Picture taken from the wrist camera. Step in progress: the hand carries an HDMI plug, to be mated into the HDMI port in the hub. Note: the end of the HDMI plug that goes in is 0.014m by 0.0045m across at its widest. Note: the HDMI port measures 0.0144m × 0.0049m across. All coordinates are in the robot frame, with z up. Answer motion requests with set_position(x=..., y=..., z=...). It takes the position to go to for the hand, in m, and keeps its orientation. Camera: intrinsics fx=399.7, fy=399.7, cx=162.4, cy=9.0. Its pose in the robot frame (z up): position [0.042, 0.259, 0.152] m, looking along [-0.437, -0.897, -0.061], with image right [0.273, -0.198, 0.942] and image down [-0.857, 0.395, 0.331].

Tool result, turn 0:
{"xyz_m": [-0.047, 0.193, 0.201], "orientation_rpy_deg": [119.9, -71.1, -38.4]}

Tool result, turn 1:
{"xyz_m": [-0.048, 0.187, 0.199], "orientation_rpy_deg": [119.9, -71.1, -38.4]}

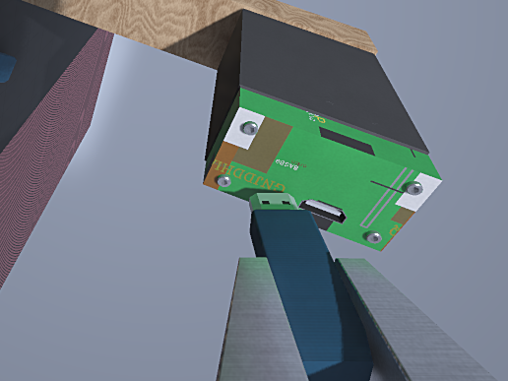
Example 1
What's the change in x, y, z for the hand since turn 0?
[-0.001, -0.006, -0.002]

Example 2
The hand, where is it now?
[-0.048, 0.187, 0.199]

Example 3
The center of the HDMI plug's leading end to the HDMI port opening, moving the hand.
set_position(x=-0.048, y=0.184, z=0.216)
